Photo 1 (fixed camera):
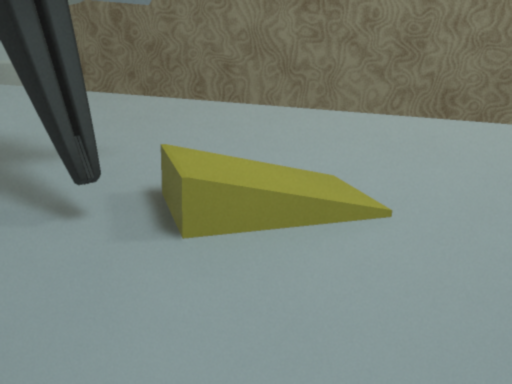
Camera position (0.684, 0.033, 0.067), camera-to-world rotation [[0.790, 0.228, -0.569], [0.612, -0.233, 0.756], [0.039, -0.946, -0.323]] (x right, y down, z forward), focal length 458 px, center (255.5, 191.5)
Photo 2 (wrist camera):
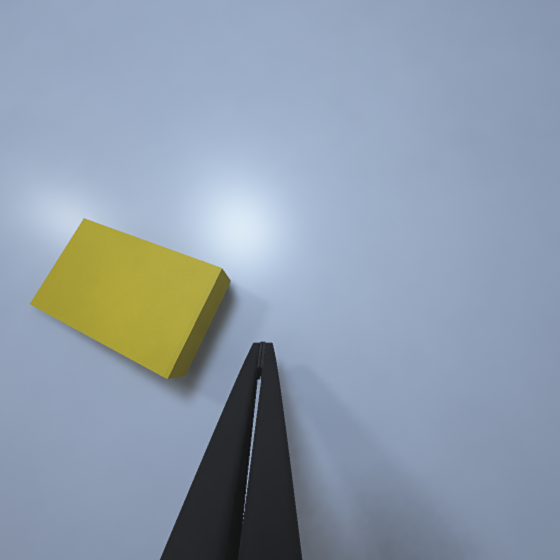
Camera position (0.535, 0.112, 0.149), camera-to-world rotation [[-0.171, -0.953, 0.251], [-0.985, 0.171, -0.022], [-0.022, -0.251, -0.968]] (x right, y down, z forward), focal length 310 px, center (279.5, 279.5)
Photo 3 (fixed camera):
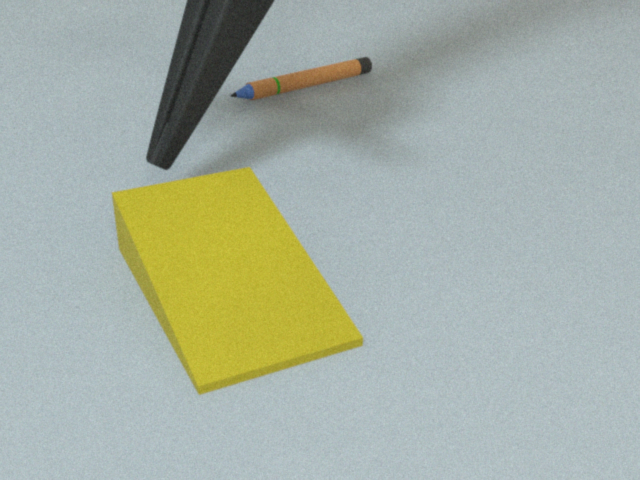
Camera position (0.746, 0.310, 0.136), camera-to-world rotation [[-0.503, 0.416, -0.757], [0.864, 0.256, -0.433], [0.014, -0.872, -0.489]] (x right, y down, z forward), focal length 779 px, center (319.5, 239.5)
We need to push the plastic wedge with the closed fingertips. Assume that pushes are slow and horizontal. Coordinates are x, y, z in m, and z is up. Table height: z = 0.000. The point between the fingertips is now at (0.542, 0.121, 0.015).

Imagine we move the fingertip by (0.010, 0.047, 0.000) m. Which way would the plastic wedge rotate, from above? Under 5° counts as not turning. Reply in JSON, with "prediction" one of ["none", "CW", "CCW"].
{"prediction": "CW"}

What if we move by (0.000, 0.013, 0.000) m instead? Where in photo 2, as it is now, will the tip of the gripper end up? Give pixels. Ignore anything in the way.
(231, 352)
